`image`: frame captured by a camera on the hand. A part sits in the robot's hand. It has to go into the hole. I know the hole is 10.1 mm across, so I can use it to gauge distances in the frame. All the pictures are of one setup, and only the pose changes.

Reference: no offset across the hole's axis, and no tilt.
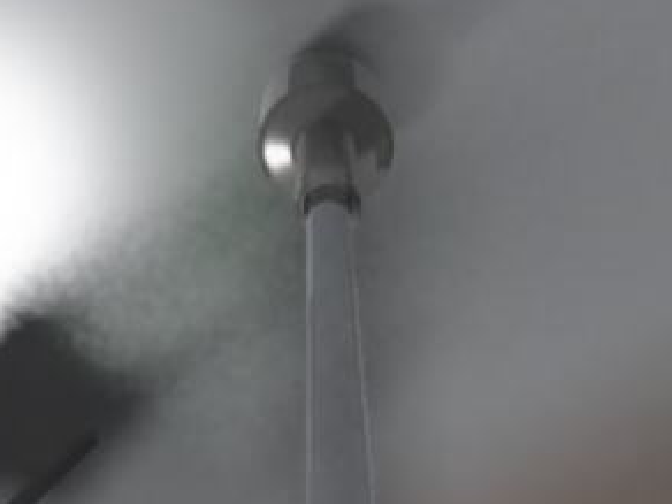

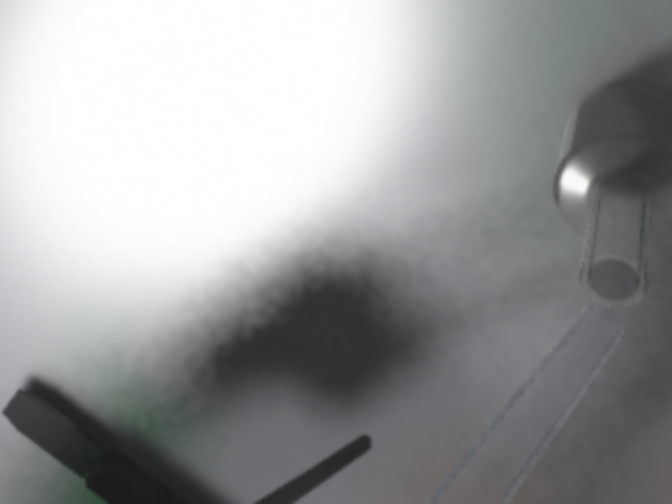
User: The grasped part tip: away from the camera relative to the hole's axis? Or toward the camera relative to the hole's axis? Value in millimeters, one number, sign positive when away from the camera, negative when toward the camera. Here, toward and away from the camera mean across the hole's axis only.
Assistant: -3
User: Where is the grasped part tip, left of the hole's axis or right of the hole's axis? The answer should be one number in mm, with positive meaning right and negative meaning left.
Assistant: -1
